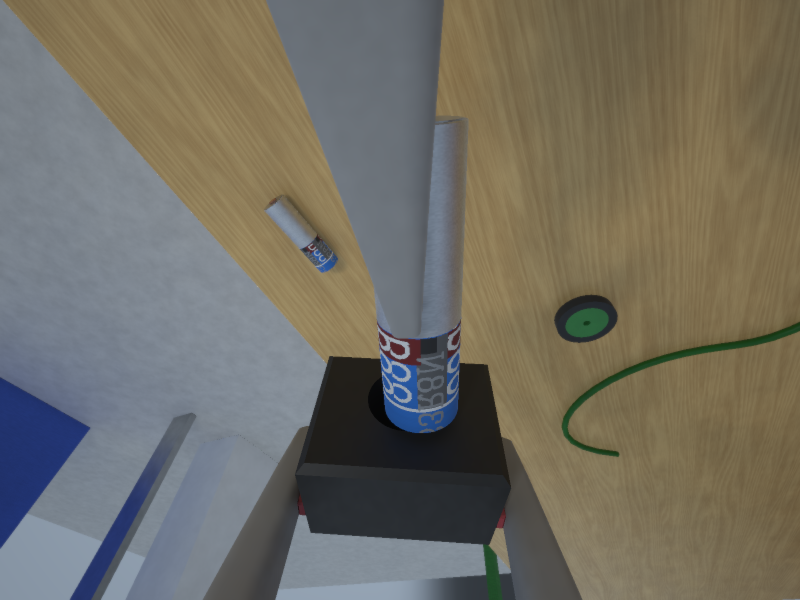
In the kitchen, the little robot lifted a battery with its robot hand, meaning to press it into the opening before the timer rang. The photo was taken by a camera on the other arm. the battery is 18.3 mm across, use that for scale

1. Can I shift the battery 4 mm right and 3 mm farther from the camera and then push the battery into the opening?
Not yet. That move goes the wrong way. Swing the battery's tail end 5 degrees right and 6 degrees closer to the camera, pivoting on its tip. Move the battery 4 mm left and 3 mm farther from the camera. Then guide it straight in.
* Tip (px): (421, 405)
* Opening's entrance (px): (405, 398)
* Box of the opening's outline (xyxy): [367, 370, 443, 431]
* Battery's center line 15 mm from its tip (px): (419, 357)
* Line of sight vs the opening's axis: 39 degrees
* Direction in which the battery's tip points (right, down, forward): [0.05, 0.87, 0.49]
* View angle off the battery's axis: 45 degrees
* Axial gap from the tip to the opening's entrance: 1 mm
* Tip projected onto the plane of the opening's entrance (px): (421, 408)
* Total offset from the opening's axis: 5 mm
